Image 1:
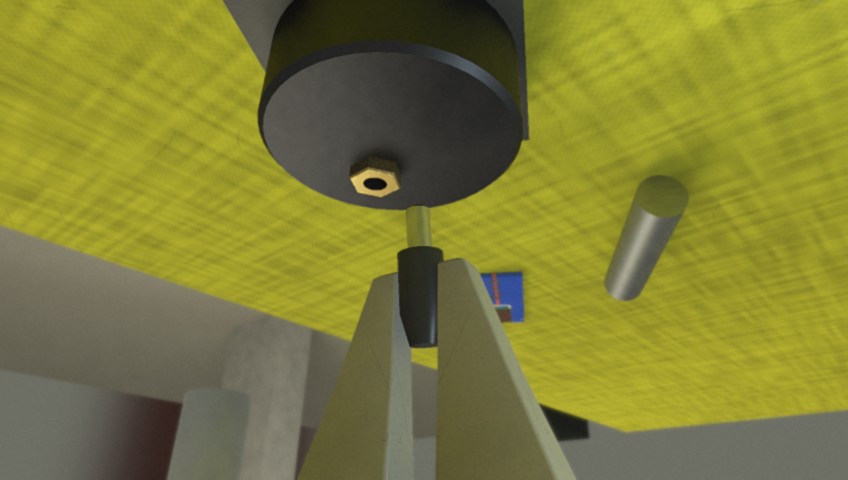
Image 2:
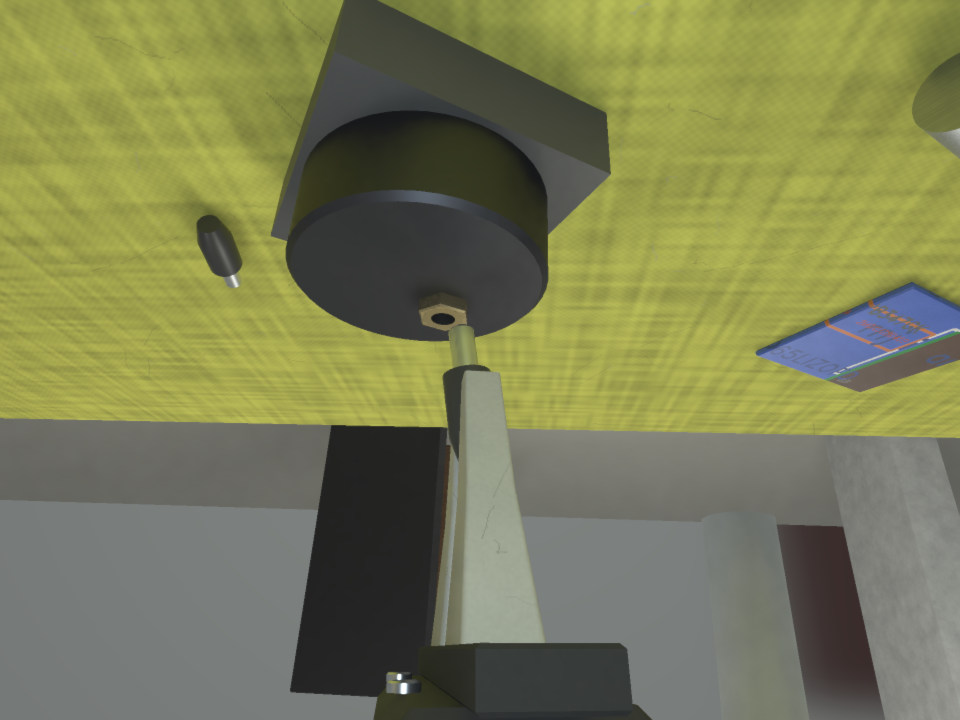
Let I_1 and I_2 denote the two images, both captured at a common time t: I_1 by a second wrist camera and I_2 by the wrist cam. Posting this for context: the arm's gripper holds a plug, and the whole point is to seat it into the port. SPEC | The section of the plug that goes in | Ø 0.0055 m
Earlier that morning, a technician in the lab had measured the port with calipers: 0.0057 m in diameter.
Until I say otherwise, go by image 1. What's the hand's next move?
Swing the plug's back end 5° to the left and 8° toward the viewer, pivoting on its tip. Move the plug 10 mm to the left and 3 mm away from the viewer. Then slide it straight in.
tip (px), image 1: x=417, y=207
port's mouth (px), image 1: x=375, y=183
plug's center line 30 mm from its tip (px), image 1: x=425, y=339
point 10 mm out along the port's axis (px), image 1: x=372, y=220
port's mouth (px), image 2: x=443, y=318
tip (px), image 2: x=460, y=328
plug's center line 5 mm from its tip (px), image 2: x=463, y=348
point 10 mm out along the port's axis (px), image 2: x=440, y=357
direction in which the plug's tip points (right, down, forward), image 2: [-0.12, -0.90, 0.41]
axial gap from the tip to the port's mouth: 7 mm
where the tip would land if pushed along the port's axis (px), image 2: x=462, y=299
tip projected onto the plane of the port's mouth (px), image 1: x=418, y=180

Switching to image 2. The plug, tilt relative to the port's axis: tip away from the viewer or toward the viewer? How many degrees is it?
toward, 1°
